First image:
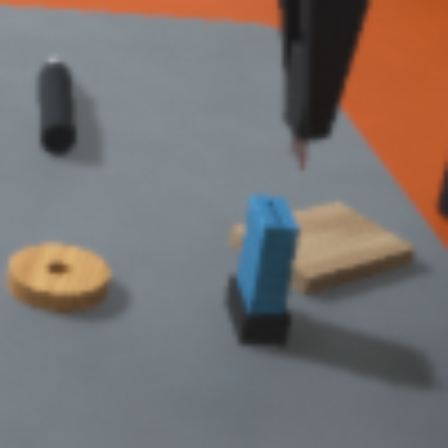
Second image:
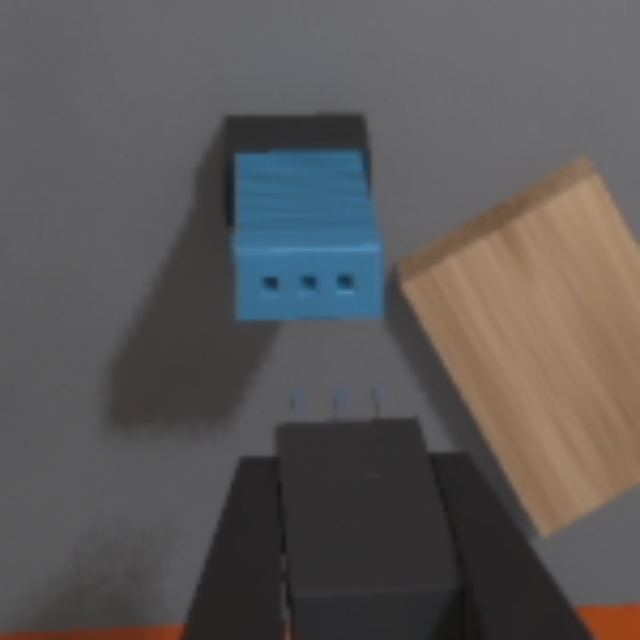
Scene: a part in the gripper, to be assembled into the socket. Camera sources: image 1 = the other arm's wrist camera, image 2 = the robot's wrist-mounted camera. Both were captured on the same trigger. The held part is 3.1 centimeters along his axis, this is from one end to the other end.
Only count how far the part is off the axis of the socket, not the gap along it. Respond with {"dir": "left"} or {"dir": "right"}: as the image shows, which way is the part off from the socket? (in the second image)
{"dir": "right"}
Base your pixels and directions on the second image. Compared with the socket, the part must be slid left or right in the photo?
Left
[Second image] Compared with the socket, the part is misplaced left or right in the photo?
Right
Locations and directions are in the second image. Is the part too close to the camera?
No.
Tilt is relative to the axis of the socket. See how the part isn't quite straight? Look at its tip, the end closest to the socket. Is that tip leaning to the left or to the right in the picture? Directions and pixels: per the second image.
Left
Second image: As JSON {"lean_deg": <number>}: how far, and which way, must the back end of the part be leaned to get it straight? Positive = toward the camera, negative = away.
{"lean_deg": -1.8}
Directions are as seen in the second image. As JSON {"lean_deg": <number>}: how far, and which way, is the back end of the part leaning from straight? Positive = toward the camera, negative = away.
{"lean_deg": 1.8}
